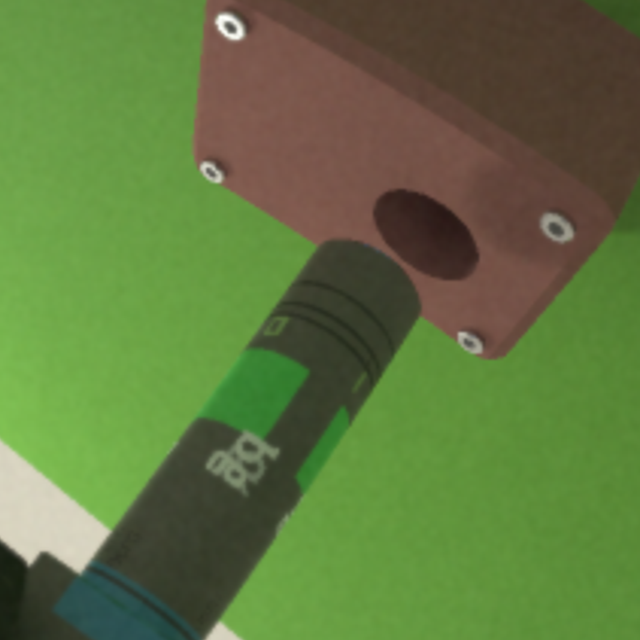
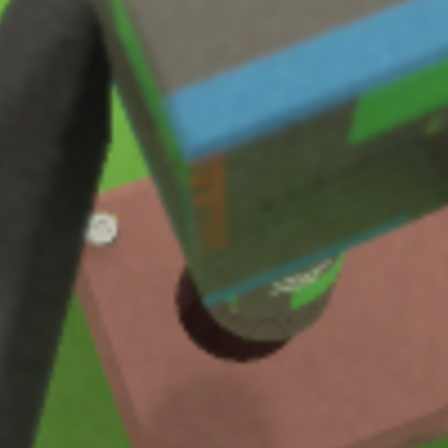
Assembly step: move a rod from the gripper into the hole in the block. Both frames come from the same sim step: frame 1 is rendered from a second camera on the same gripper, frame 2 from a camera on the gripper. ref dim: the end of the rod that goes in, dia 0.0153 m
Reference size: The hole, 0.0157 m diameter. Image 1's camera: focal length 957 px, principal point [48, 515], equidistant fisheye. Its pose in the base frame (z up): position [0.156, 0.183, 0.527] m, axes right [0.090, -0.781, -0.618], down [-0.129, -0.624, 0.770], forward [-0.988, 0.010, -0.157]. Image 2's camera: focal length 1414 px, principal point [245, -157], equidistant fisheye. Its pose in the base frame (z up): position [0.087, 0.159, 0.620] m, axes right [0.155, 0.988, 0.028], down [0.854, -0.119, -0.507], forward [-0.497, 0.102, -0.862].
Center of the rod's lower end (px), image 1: [369, 279]
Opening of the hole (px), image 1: [425, 236]
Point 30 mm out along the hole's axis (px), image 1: [305, 405]
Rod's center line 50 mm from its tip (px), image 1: [141, 609]
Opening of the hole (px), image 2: [240, 298]
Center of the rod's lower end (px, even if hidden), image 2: [266, 276]
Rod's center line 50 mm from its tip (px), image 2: [277, 147]
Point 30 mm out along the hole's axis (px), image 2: [248, 237]
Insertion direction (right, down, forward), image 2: [-0.03, 0.51, 0.86]
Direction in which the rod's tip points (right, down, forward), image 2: [0.00, 0.49, 0.87]
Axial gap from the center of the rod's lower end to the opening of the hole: 11.0 mm
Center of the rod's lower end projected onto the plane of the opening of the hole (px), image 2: [262, 296]
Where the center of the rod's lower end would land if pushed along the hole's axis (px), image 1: [410, 222]
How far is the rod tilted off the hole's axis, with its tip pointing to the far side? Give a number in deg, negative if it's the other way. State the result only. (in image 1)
0.5
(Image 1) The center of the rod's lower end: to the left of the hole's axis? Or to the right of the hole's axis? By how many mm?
Left, 2.6 mm
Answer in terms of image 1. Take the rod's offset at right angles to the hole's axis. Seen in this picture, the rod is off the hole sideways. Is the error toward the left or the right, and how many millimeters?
Toward the left, 2.6 mm
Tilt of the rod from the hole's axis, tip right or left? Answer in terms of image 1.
Left
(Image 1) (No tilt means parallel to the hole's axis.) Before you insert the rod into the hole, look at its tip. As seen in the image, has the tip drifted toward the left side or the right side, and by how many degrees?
The left side, 1.6 degrees
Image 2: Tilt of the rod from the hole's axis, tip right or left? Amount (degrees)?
Right, 1.4 degrees
